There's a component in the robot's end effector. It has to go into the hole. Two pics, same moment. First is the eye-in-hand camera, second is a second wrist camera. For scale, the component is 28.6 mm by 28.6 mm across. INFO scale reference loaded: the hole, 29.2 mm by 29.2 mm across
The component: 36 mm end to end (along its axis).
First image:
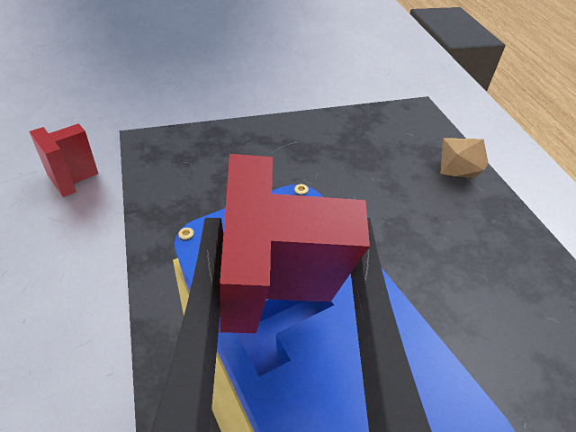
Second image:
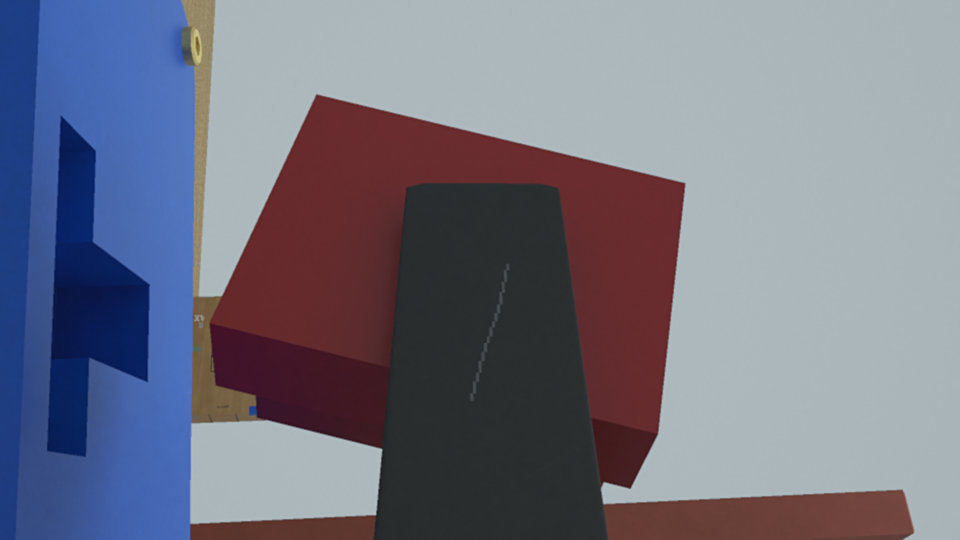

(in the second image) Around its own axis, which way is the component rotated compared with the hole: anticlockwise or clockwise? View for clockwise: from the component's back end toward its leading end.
clockwise
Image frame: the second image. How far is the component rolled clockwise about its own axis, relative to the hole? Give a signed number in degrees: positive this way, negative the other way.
27
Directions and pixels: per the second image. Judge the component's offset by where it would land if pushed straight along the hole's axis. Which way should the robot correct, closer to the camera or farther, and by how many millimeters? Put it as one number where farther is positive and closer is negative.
+1 mm
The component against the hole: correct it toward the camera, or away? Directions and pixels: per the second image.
away
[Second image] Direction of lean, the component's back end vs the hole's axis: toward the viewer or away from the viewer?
toward
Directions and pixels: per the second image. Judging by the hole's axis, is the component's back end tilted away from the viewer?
no
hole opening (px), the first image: [282, 311]
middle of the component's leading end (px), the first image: [277, 280]
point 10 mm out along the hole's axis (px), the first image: [281, 292]
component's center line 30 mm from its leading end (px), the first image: [293, 232]
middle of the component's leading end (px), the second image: [270, 296]
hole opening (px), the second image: [107, 308]
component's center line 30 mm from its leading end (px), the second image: [568, 370]
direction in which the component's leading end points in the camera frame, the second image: [-0.97, -0.24, 0.03]
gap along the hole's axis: 16 mm
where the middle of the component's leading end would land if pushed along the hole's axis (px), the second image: [105, 303]
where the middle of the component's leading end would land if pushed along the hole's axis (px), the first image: [278, 311]
